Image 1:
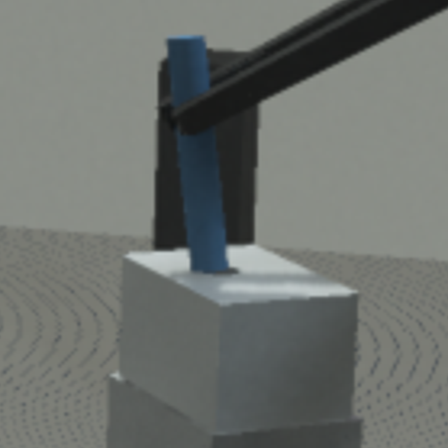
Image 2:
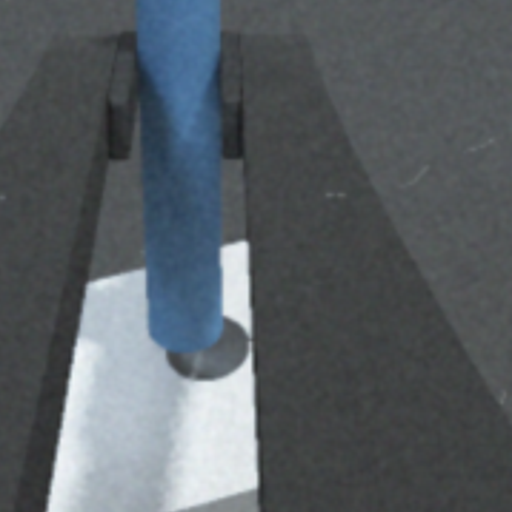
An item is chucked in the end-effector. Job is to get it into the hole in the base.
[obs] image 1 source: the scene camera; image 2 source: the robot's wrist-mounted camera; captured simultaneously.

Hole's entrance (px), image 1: (218, 270)
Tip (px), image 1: (209, 269)
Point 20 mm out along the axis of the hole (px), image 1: (223, 145)
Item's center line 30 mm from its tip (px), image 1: (189, 78)
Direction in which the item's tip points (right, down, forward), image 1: [0.08, 0.98, 0.19]
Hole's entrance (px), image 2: (207, 347)
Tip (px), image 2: (185, 326)
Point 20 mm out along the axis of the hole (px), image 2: (179, 172)
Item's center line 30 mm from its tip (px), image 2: (178, 16)
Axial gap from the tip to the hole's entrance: 0.6 mm
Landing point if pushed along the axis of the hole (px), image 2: (186, 331)
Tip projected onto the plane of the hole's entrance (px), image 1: (209, 272)
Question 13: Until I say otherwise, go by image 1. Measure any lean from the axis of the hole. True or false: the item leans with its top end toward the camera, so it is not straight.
False
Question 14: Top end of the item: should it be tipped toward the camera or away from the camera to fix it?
toward
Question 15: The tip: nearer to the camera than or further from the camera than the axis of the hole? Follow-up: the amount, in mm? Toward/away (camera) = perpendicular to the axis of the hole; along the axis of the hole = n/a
Nearer, 2.1 mm
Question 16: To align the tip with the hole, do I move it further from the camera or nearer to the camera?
Further
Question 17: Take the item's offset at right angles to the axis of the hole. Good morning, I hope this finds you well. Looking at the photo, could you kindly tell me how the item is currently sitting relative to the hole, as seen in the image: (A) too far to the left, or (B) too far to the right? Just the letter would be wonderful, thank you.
A
